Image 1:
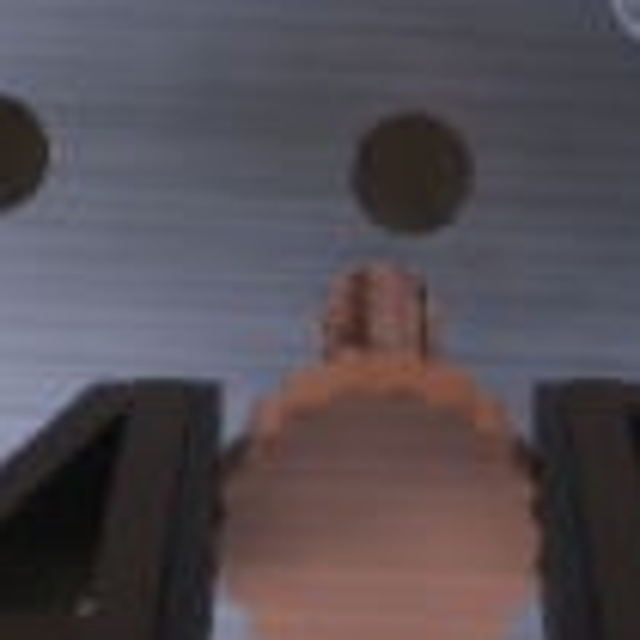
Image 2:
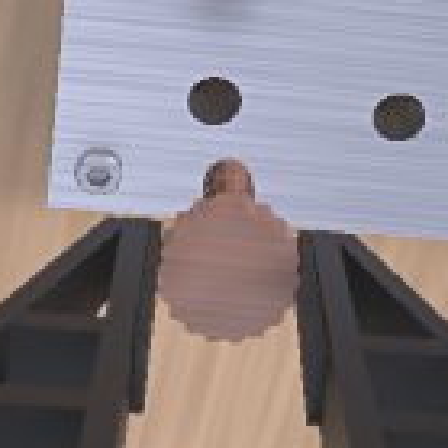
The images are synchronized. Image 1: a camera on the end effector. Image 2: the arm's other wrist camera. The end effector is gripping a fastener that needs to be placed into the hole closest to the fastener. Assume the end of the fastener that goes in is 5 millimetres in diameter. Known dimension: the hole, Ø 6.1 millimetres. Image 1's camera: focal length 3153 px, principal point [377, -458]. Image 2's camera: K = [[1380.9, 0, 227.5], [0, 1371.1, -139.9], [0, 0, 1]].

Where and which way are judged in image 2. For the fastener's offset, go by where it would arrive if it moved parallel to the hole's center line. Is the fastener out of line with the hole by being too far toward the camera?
Yes
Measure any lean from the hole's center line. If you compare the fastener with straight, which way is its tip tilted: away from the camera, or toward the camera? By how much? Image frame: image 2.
Away from the camera, 10 degrees
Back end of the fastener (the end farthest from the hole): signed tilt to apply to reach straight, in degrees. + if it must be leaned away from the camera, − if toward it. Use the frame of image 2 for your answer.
10°
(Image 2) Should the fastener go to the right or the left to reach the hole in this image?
The left
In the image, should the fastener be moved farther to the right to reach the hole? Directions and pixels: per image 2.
No
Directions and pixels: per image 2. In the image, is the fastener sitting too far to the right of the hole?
Yes
